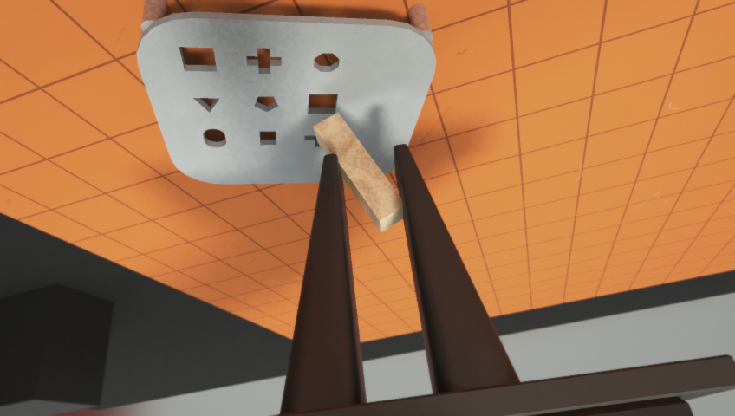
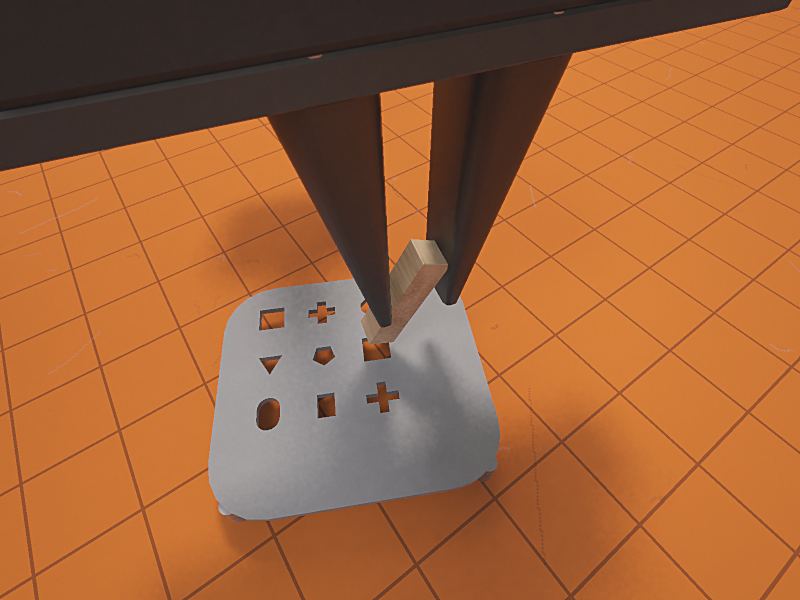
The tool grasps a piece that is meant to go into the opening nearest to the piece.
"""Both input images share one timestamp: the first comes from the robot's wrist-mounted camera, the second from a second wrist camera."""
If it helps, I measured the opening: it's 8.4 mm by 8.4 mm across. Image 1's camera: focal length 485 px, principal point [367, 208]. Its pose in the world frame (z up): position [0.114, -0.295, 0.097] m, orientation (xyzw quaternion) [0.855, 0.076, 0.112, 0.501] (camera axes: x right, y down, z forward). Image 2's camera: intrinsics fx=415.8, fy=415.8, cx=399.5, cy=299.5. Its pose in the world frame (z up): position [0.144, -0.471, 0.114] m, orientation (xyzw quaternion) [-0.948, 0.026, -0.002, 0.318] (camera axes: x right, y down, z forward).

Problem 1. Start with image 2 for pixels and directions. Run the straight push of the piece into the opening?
No. Swing the piece's tail end 26° to the left, pivoting on its tip. Twist it 13° clockwise, as seen from its tail end. Shift the piece 0.7 mm to the left. Then slide it straight in.
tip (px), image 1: [327, 126]
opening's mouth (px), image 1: [322, 104]
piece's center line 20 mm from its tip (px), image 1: [364, 178]
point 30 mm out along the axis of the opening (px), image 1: [330, 190]
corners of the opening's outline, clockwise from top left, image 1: [308, 94], [337, 94], [335, 113], [307, 113]
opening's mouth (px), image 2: [376, 348]
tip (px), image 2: [376, 332]
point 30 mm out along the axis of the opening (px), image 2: [369, 287]
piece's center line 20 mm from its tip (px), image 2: [405, 289]
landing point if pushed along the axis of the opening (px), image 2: [378, 347]
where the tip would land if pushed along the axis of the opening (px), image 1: [325, 103]
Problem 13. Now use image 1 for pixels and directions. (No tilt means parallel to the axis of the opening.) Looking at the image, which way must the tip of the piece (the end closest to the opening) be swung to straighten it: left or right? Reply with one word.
right
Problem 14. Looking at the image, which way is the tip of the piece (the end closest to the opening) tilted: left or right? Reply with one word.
left
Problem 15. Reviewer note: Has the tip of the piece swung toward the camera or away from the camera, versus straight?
The tip has swung 3° toward the camera.
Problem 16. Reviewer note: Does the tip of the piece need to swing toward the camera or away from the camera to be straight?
The tip needs to swing 3° away from the camera.
